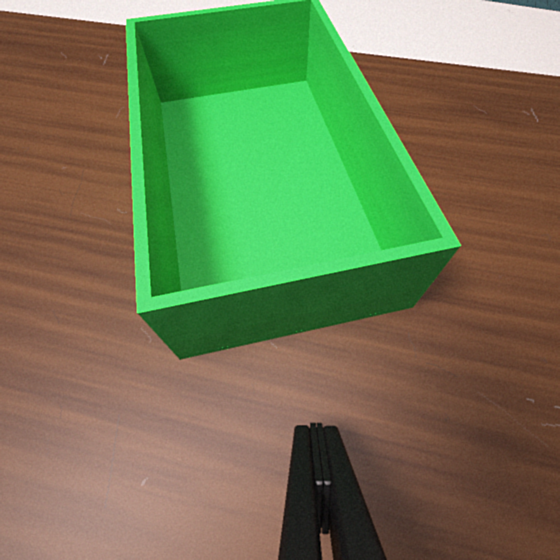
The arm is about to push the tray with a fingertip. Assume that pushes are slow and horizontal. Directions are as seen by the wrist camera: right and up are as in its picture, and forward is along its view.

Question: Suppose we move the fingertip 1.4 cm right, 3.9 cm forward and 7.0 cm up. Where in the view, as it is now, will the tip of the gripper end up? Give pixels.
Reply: (337, 240)

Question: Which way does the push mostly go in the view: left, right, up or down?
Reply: up

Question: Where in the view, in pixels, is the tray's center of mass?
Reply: (258, 162)

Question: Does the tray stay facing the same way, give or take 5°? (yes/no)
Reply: no

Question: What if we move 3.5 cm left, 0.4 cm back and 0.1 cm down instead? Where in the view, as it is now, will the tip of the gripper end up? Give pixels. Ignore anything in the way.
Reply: (203, 452)

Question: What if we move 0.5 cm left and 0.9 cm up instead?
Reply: (300, 415)

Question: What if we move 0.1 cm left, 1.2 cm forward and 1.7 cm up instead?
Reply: (310, 379)

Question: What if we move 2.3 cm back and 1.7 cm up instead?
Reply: (324, 417)

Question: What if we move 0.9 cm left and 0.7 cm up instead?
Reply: (288, 421)
